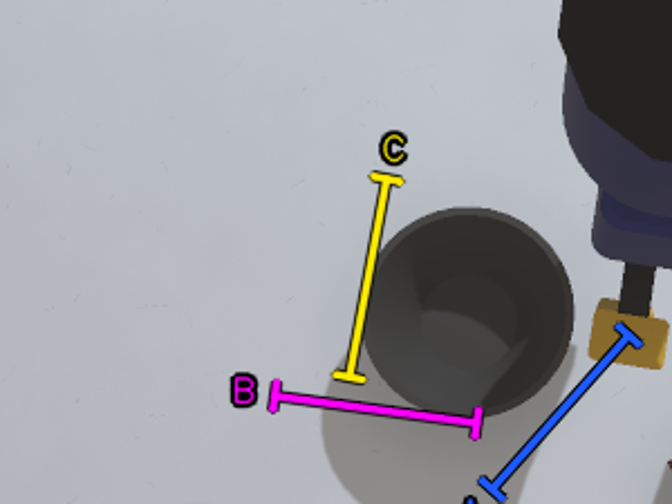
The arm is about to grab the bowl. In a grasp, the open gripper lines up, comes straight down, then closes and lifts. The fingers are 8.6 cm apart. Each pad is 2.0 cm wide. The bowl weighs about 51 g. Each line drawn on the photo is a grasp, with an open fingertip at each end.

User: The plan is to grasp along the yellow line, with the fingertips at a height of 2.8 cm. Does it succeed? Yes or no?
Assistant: No
